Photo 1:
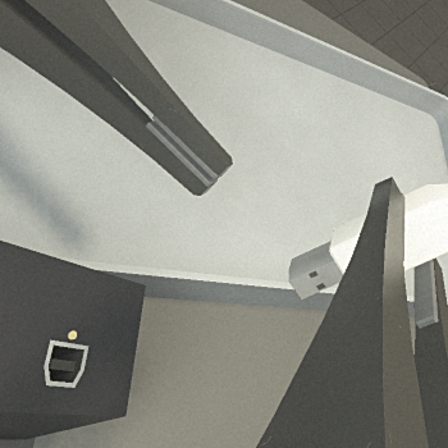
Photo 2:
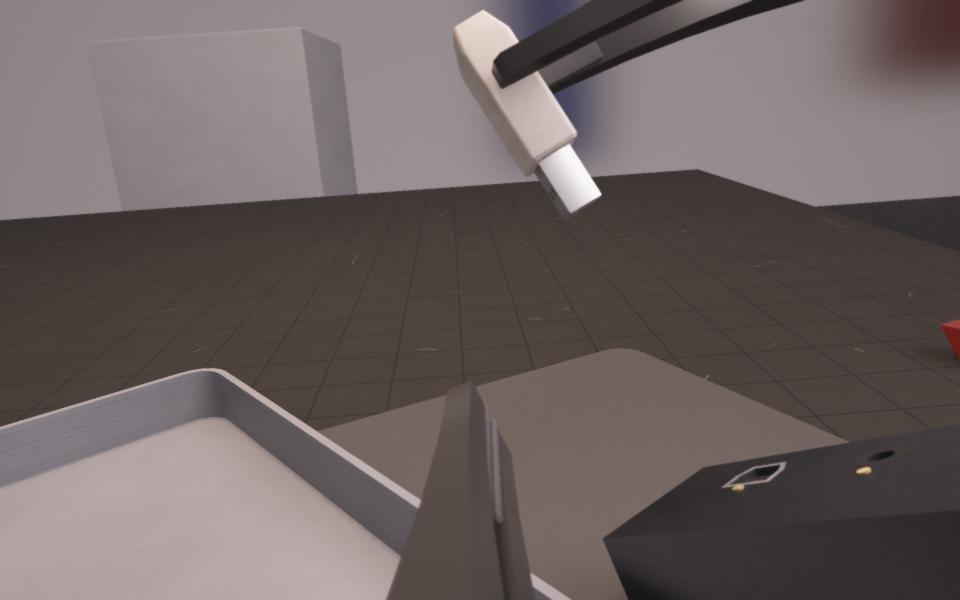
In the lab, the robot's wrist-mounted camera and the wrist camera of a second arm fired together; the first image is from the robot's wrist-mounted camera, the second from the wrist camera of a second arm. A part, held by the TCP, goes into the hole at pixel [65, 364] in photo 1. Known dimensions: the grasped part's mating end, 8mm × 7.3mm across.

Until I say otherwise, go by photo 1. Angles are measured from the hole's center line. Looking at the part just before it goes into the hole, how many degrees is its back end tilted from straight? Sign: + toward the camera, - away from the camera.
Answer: -6°

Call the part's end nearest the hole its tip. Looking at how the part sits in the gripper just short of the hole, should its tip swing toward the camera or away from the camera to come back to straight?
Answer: Its tip should swing 6° away from the camera.

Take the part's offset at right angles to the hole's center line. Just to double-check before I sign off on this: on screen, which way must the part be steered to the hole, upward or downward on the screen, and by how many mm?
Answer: Downward, 4 mm

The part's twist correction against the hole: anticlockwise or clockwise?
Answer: The twist correction is anticlockwise.

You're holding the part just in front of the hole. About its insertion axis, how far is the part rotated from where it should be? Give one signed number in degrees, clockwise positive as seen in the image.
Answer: +36°

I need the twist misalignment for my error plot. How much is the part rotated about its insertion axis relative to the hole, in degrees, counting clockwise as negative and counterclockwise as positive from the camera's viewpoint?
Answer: -36°

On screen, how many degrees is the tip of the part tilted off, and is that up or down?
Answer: 9°, down

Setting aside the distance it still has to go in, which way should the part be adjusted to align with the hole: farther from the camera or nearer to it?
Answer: Nearer
